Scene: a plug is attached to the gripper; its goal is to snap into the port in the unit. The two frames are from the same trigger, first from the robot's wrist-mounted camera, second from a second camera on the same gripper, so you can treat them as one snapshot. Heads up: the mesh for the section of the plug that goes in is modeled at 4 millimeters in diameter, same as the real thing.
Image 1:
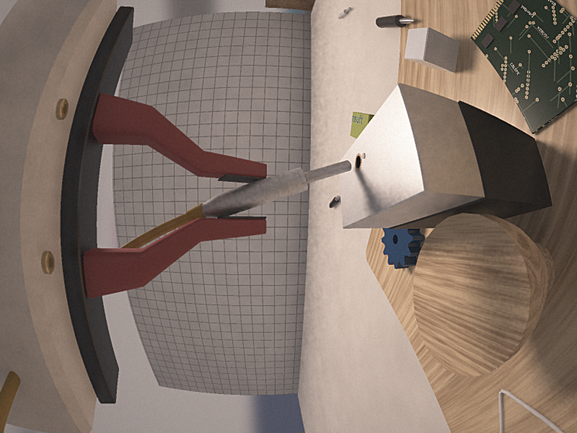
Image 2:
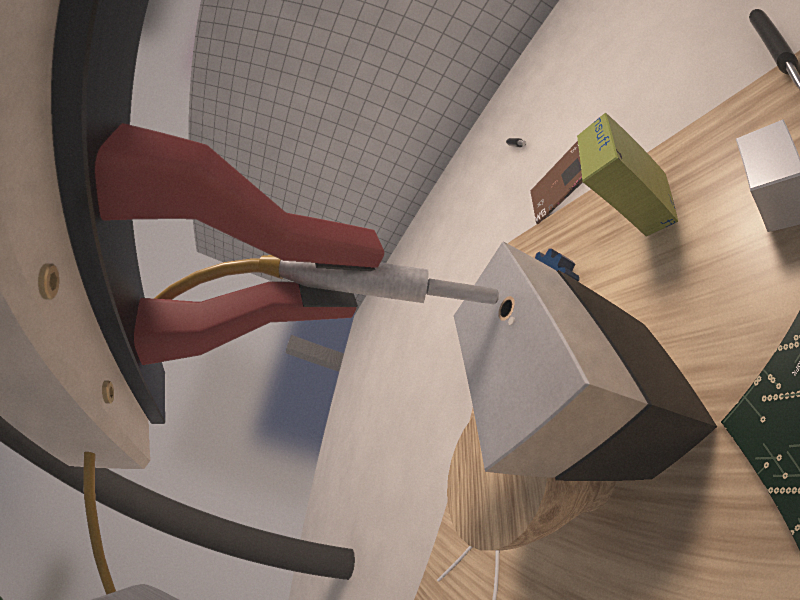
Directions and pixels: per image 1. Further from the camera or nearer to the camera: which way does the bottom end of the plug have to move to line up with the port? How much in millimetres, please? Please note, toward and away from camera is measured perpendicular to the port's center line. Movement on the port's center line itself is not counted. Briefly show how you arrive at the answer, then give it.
Image 1: tip at (349, 165), port at (358, 162)
Image 2: tip at (497, 296), port at (506, 308)
Let g be the gap along the axis, d the offset away from image 1's camera, and s the offset downward in image 1
s ≈ 1.3 mm
In image 1 it looks 3.0 mm out along the axis: 0.92 g + 0.39 d = 3.0
In image 2 it looks -1.7 mm across the axis (down is positive): -0.76 d + 0.64 s = -1.7
Solving: g = 1.8 mm, d = 3.3 mm
Answer: nearer, 3.3 mm
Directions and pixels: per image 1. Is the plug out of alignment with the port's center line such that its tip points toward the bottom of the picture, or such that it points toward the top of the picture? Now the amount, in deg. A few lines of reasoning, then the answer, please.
Tip at (349, 165)
50 mm back along its center line: (214, 208)
If it were straight, that would be at (208, 161)
The difference has a component of 45.6 px toward the bottom of the picture
At about 2.91 px/mm, that's 45.6 / 2.91 = 15.7 mm
Its rear end leans asin(15.7 / 50) = 18° that way, so its tip points toward the top of the picture
Answer: up, 18°
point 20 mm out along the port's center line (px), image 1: (302, 158)
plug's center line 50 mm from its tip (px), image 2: (297, 268)
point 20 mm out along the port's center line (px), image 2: (434, 277)
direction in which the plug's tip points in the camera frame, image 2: [0.99, 0.14, 0.00]
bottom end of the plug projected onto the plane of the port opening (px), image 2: (503, 299)
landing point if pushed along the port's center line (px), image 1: (354, 165)
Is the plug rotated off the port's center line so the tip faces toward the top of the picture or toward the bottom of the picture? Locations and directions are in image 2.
up
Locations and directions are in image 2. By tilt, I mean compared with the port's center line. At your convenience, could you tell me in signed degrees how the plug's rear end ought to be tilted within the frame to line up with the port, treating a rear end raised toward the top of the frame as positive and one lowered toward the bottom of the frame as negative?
+14°
